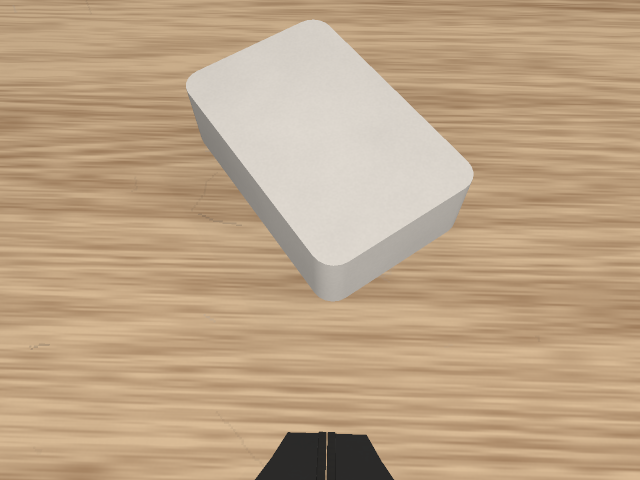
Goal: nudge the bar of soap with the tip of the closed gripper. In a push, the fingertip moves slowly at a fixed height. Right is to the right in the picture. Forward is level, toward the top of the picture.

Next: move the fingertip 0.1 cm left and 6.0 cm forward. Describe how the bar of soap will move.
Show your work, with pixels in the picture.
The push goes from [326, 448] to [323, 217].
In the picture, it goes mostly up.
The center of mass is at [322, 150].
The push's line passes through the center of mass.
Pushing up, through the center of mass, slides it with almost no turn.
Answer: It slides along with almost no turn.
